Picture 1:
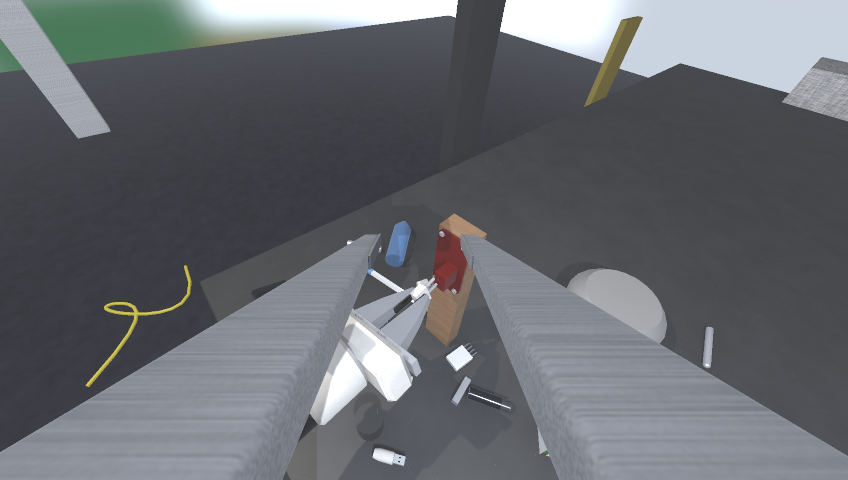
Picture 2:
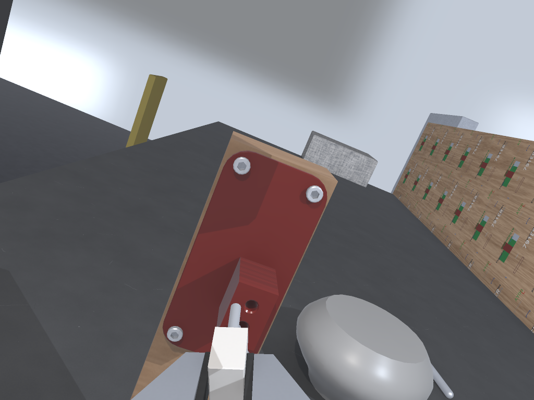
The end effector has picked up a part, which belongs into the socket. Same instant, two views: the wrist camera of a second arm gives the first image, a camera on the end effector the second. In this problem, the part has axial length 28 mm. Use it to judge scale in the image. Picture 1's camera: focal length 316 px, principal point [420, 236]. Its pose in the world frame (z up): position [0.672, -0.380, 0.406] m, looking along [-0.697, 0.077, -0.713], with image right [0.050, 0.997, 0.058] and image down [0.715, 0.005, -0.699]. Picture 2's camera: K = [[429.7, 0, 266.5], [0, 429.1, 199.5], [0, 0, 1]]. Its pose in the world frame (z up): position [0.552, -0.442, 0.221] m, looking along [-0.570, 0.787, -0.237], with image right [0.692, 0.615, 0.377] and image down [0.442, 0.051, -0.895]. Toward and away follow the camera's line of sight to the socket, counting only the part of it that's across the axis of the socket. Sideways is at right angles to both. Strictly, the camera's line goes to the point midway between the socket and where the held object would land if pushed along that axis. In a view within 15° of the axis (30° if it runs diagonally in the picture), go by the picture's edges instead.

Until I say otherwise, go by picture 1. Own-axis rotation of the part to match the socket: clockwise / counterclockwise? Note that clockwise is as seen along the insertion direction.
Clockwise
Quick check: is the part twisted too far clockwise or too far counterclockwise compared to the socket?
counterclockwise
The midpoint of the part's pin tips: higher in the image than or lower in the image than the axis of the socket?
Higher
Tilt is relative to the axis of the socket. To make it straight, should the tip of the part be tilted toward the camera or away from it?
The tip should be tilted 9° away from the camera.
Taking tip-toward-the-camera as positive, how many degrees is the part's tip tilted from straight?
9 degrees
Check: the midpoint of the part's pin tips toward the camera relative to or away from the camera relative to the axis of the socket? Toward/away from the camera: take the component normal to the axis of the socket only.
Away
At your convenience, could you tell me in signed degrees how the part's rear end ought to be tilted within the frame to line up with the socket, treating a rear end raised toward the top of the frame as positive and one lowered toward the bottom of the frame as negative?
+4°
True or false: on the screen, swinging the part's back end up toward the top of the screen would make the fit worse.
False
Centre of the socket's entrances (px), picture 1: [439, 282]
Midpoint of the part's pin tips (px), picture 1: [435, 281]
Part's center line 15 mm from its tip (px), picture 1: [425, 291]
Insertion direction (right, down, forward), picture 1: [0.68, -0.49, 0.54]
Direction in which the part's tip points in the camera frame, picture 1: [0.67, -0.61, 0.41]
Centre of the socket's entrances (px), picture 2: [246, 317]
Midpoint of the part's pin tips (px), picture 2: [235, 317]
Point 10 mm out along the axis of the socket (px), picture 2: [246, 335]
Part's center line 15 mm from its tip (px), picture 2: [231, 353]
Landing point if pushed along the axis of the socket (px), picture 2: [236, 313]
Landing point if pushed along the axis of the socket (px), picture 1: [436, 280]
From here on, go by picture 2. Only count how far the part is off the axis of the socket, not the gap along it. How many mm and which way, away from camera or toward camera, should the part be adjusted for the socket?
1 mm away from the camera.
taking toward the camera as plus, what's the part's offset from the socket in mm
+1 mm
